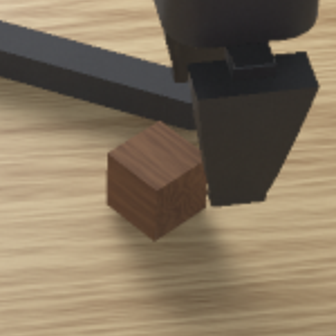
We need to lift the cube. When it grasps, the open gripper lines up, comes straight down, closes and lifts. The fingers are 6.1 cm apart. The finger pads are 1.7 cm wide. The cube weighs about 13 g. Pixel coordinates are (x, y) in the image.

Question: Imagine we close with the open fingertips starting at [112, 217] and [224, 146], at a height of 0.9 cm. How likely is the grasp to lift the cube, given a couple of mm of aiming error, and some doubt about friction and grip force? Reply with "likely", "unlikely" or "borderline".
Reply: likely
